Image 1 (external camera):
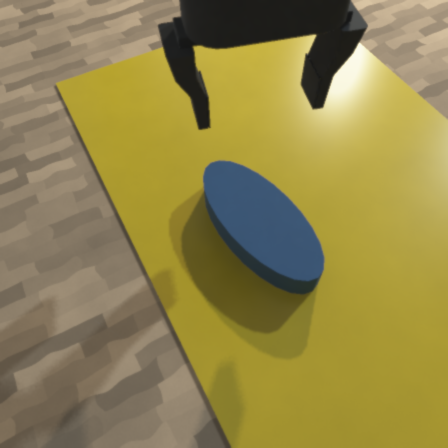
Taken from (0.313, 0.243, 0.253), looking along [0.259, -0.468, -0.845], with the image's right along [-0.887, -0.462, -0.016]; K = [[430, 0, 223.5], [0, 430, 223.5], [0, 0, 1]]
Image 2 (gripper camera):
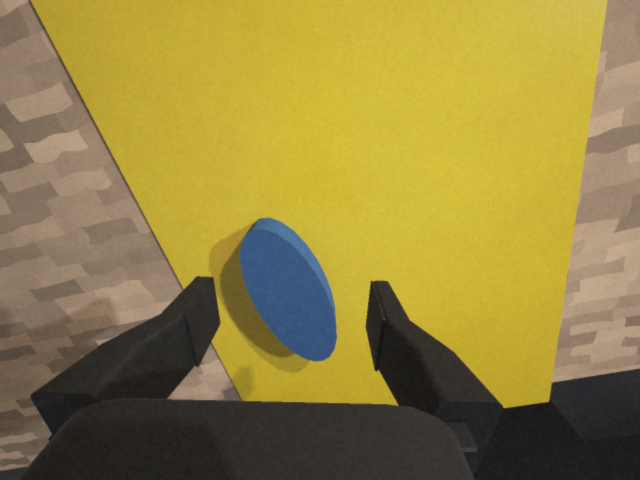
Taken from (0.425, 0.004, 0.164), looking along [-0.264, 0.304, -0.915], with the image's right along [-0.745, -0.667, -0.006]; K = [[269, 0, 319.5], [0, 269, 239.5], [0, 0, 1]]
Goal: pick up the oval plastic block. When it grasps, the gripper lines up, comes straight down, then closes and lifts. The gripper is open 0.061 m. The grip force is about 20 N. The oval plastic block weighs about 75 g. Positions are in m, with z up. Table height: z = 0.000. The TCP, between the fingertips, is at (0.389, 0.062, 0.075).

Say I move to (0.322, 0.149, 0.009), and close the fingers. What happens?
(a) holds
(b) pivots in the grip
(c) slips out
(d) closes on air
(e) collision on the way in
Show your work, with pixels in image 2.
Open fingertips: (257, 364) and (334, 366)
Their height above the table: 0.009 m
Way in: clear.
Between the pads: nothing. They close 0.006 m to the side of it.
Answer: d

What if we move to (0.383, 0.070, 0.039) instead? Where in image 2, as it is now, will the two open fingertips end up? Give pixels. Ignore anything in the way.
(242, 275) and (354, 277)

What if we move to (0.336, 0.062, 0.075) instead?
(314, 364) and (448, 367)

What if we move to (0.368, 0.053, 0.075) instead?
(271, 315) and (418, 319)
